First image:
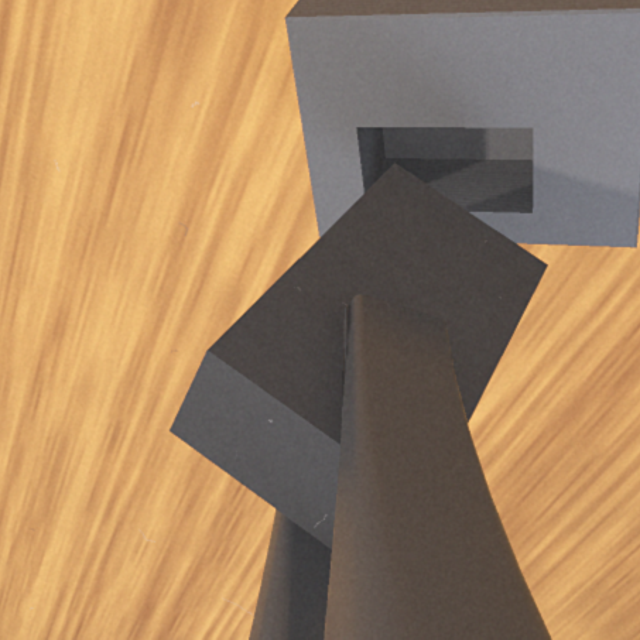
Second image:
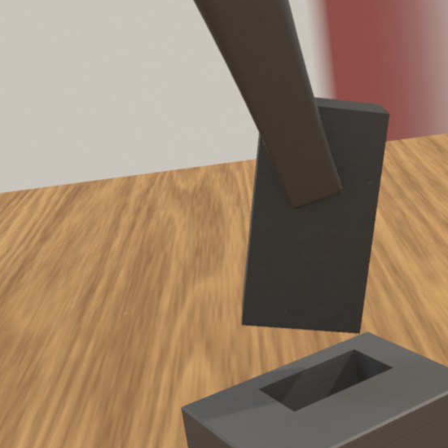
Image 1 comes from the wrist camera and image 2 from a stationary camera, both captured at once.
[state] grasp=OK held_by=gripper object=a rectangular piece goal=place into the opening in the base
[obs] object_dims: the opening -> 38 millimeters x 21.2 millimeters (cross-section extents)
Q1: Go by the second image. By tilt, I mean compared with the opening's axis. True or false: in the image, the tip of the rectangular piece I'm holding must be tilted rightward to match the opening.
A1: True
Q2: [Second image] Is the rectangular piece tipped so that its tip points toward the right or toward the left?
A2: Its tip points toward the left.
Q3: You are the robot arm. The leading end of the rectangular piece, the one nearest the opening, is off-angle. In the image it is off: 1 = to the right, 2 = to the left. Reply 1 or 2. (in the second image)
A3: 2
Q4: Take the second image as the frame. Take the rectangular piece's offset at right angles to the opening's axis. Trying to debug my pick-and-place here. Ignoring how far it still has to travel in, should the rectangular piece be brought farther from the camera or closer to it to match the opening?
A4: Closer
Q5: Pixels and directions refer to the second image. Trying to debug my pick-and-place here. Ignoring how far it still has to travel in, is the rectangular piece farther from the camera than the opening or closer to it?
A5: Farther
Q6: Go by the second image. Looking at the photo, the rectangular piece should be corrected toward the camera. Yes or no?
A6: Yes
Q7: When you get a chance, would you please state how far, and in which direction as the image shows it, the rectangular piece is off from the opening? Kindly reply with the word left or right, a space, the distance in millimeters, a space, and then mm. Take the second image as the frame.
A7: left 5.9 mm
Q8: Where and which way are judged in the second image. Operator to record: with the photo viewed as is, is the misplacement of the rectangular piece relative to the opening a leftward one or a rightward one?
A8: Leftward
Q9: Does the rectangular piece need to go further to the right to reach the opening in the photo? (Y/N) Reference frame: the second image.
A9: Y
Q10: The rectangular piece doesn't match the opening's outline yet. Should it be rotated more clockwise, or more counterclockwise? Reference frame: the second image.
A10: It should be rotated more counterclockwise.
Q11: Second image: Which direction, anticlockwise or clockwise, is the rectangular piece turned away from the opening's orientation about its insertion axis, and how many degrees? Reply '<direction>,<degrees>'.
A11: clockwise,30.0
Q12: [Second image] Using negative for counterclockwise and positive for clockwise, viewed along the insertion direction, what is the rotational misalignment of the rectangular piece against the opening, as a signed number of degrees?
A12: +30.0°
